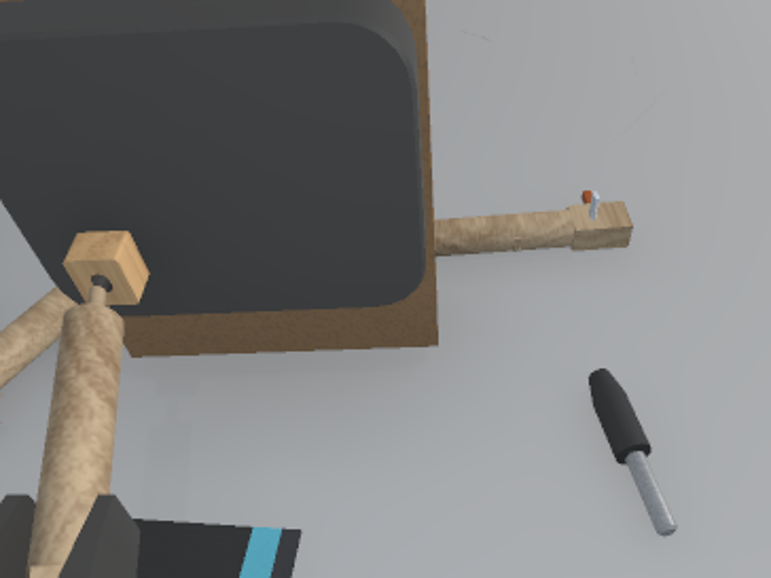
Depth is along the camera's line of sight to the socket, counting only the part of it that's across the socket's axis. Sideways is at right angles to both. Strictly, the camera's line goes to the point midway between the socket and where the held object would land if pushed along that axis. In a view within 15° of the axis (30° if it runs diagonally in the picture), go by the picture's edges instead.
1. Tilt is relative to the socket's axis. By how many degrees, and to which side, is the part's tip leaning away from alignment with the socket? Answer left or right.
11 degrees, left
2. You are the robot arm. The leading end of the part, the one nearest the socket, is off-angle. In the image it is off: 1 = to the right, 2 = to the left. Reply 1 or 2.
2
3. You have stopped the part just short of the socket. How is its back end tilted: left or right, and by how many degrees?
Right, 11°
